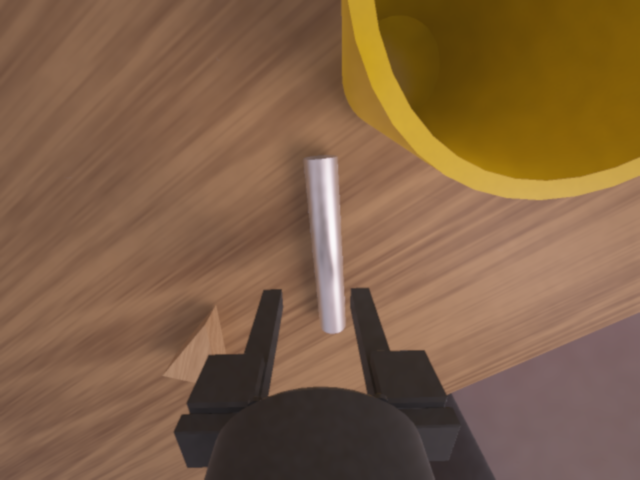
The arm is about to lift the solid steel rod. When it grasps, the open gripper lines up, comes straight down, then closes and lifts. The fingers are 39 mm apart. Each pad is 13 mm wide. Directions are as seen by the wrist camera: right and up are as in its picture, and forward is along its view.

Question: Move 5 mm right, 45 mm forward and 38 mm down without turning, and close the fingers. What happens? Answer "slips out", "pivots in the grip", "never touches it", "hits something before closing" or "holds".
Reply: never touches it
